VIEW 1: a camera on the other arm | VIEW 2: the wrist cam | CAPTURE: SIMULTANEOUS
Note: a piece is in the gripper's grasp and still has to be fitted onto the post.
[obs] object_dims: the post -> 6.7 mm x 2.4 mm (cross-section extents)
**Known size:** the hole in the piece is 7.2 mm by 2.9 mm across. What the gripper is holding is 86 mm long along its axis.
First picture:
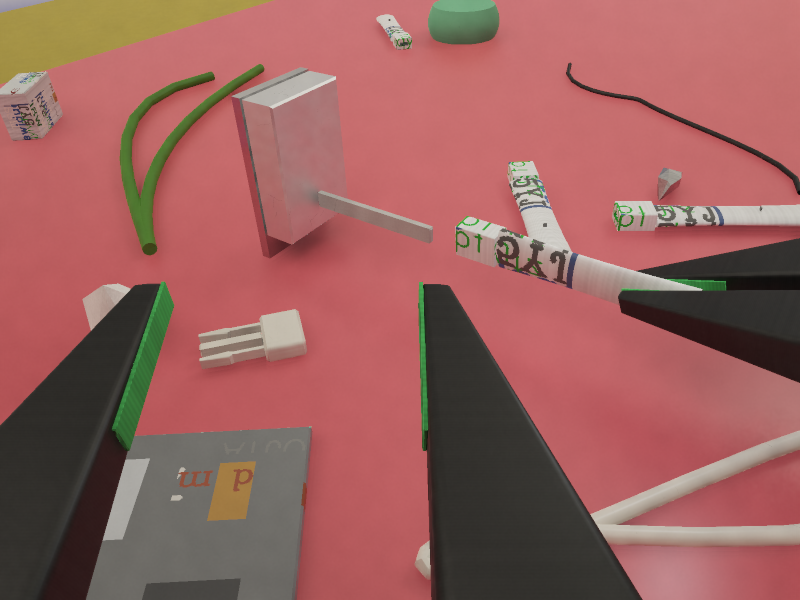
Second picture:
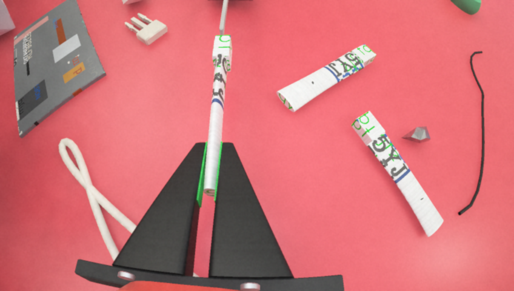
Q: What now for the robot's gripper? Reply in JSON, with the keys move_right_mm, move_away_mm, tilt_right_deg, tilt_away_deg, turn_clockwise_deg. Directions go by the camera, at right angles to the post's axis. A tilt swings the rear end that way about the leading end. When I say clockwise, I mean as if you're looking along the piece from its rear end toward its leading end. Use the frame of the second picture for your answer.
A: {"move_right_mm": -2.2, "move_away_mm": 2.9, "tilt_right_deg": 0, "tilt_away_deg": 0, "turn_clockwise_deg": 3}

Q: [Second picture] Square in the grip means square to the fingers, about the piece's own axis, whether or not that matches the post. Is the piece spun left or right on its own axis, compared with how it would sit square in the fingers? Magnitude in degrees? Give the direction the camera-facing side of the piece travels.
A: 0.0°
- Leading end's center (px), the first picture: (461, 235)
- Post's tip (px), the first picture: (432, 235)
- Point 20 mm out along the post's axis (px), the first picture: (477, 250)
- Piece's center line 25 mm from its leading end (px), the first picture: (520, 254)
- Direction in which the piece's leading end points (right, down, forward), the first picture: [-0.82, -0.33, 0.48]
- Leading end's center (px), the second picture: (223, 42)
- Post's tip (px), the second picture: (221, 33)
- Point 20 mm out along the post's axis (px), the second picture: (218, 56)
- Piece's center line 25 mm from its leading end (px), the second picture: (220, 76)
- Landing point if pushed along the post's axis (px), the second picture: (225, 30)
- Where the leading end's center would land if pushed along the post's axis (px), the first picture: (435, 226)
